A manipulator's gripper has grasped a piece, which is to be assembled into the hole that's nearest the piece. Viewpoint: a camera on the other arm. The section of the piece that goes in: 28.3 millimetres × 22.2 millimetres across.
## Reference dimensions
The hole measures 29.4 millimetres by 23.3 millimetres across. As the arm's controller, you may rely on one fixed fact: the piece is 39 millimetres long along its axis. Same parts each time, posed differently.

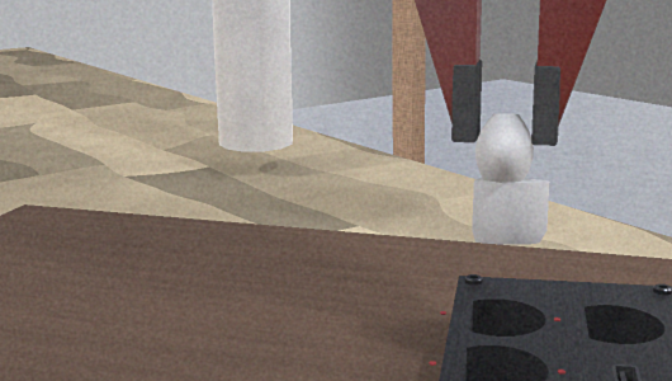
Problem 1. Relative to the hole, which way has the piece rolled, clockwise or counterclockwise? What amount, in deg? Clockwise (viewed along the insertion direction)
clockwise, 3.2°
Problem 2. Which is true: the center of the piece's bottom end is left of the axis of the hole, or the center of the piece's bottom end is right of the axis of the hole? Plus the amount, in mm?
left, 0.1 mm
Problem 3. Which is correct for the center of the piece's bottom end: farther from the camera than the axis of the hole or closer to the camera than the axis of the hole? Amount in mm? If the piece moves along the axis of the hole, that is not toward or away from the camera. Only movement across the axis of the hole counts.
farther, 7.1 mm
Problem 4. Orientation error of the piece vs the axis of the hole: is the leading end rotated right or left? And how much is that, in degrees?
left, 0.4°
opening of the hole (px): x=498, y=316
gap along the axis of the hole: 23.3 mm

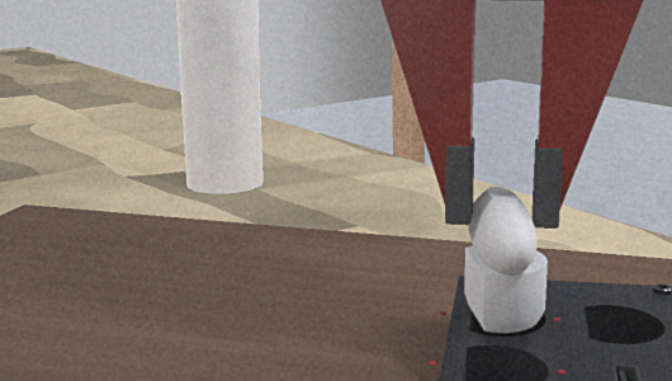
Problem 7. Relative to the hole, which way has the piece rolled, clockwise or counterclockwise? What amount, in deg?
counterclockwise, 17.4°
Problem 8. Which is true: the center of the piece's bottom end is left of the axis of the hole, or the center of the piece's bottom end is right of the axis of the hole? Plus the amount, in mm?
left, 0.1 mm
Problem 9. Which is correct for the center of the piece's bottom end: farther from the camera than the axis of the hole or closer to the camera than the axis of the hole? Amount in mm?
closer, 3.3 mm
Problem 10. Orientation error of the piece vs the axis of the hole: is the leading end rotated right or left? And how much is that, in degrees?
0.0°
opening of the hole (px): x=498, y=316
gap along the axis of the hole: 1.7 mm

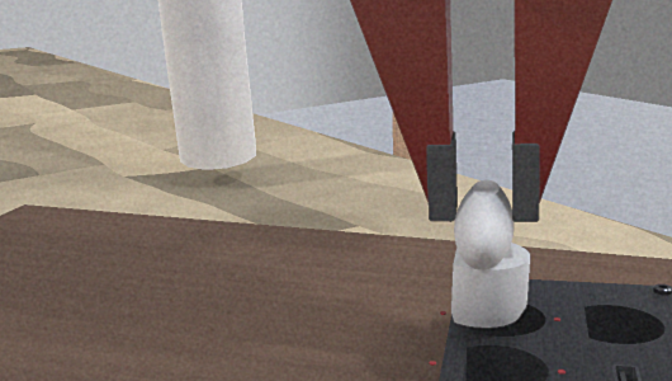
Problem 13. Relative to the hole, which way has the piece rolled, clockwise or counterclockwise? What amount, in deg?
0.0°
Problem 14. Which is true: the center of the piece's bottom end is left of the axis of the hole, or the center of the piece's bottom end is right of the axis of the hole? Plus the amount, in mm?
left, 5.9 mm
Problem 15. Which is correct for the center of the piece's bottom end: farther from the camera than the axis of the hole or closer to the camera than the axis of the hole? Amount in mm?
closer, 6.4 mm
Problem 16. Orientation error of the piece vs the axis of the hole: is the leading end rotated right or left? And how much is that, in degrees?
left, 1.3°
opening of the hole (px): x=498, y=316
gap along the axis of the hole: 4.5 mm

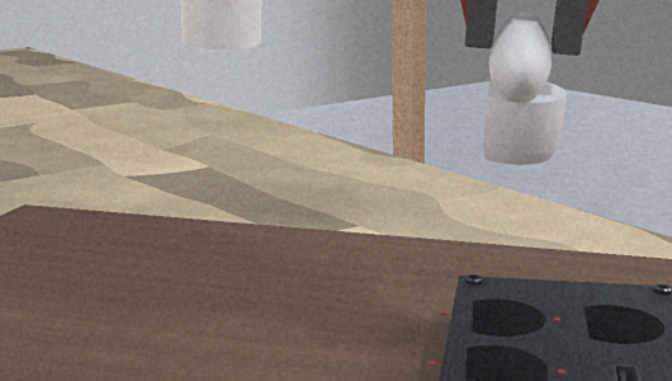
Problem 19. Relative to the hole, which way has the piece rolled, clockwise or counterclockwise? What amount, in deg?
counterclockwise, 0.1°
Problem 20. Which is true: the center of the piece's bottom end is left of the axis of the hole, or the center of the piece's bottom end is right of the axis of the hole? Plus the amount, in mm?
right, 1.7 mm
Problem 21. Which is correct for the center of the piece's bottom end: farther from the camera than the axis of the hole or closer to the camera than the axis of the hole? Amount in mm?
farther, 0.9 mm
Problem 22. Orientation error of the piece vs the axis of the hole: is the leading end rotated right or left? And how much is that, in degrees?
left, 4.0°
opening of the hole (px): x=498, y=316
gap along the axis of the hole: 53.6 mm

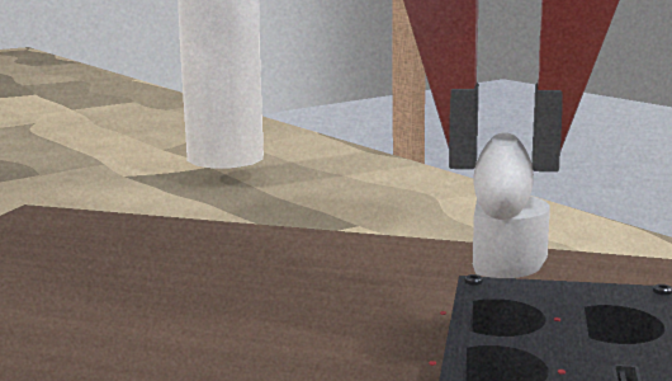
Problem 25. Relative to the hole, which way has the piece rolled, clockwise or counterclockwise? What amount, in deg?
0.0°
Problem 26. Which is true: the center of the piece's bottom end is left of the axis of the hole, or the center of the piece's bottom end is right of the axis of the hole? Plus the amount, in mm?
0.0 mm
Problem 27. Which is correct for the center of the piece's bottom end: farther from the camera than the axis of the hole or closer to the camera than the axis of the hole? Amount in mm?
0.0 mm
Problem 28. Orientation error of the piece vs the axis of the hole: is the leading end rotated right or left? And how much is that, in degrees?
0.0°
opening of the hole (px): x=498, y=316
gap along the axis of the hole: 17.9 mm
